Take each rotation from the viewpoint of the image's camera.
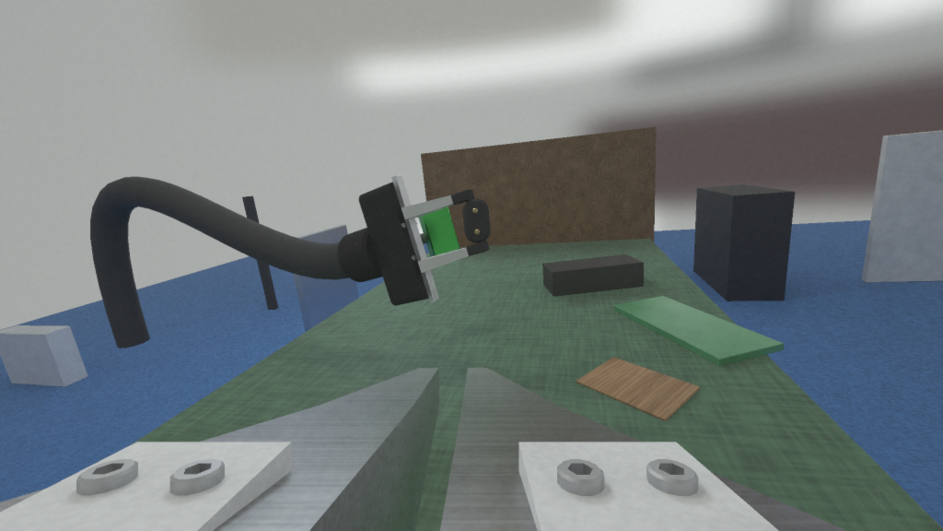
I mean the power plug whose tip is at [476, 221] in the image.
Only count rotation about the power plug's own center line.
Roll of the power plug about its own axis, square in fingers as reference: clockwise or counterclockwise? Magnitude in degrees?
Clockwise, 11°
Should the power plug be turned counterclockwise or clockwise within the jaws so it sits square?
Counterclockwise
